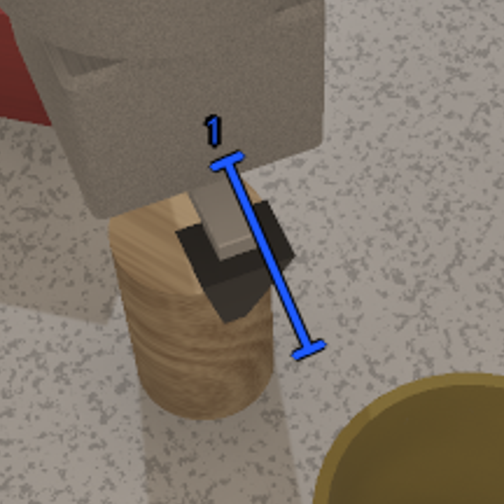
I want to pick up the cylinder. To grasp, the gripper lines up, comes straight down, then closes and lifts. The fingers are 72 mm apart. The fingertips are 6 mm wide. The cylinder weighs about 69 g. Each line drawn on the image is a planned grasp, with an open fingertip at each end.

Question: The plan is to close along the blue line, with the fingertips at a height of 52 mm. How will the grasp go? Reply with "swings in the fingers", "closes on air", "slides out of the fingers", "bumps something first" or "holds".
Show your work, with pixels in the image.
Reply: Open fingertips: (227, 161) and (308, 349)
Way in: clear.
The fingers overlap it by 21 mm from their tips.
They meet a corner or a slope.
That's too steep for friction to hold.
Answer: slides out of the fingers
